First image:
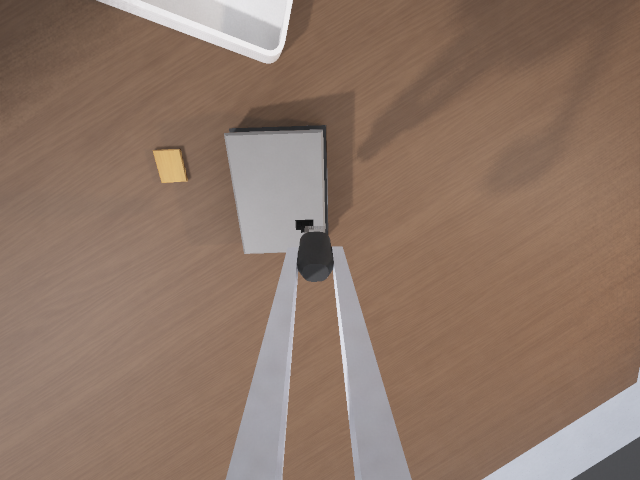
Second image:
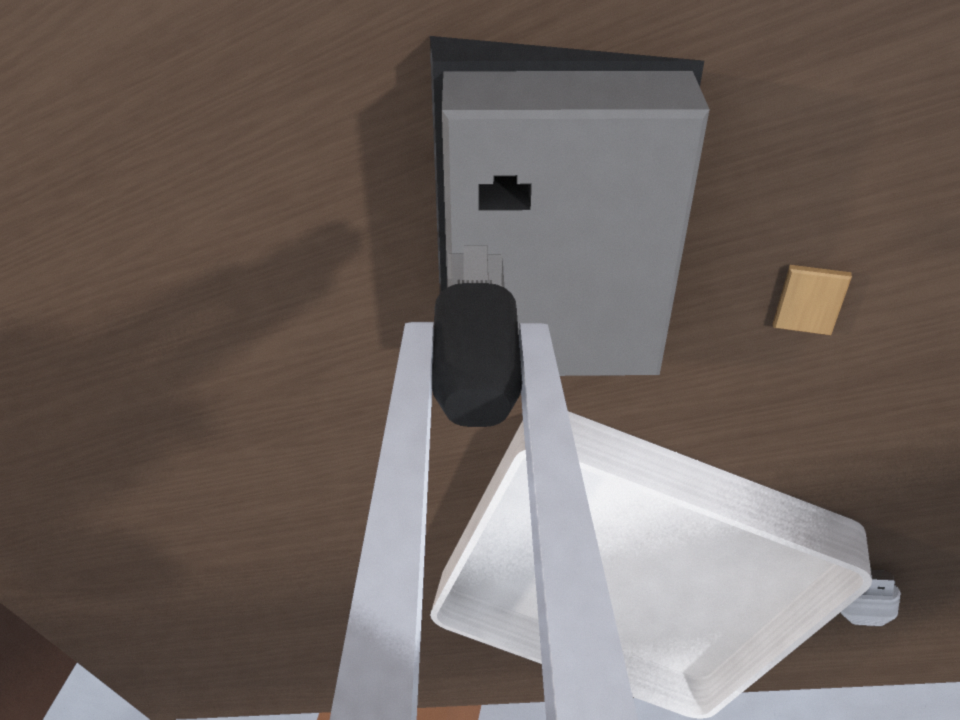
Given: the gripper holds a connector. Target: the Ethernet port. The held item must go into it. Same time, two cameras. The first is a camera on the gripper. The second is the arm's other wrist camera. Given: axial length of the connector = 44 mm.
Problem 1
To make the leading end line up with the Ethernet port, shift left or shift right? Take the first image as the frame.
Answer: Left
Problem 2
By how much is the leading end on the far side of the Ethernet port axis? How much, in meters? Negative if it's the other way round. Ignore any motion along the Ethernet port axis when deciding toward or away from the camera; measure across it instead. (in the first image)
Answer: -0.0045
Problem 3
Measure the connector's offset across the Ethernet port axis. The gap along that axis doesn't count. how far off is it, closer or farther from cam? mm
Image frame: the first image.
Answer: closer, 4.5 mm
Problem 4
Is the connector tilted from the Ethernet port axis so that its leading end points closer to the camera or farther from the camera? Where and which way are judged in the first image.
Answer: Closer
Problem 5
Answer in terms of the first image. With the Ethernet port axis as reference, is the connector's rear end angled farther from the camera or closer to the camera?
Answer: Farther
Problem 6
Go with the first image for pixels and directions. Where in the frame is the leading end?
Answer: [315, 230]
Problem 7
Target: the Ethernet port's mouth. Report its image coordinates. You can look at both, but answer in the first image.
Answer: [304, 224]
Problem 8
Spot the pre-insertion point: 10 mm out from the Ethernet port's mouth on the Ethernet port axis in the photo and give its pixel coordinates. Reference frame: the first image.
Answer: [304, 230]
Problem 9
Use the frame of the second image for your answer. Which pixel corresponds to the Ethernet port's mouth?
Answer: [504, 197]
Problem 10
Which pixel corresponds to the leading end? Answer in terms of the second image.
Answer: [474, 266]
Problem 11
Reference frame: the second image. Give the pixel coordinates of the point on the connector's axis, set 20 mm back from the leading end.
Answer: [475, 323]
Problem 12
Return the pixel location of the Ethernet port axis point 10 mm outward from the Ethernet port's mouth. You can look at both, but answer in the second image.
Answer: [506, 221]
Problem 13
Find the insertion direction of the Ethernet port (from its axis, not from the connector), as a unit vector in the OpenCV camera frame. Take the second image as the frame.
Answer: [-0.02, -0.67, 0.74]
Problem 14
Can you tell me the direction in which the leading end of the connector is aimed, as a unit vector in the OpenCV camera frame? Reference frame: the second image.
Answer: [-0.02, -0.64, 0.76]
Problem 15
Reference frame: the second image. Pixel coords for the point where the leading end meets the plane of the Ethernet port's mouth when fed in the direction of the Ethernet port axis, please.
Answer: [474, 211]
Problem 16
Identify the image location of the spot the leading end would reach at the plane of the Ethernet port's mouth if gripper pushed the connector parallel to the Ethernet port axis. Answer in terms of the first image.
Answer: [314, 218]
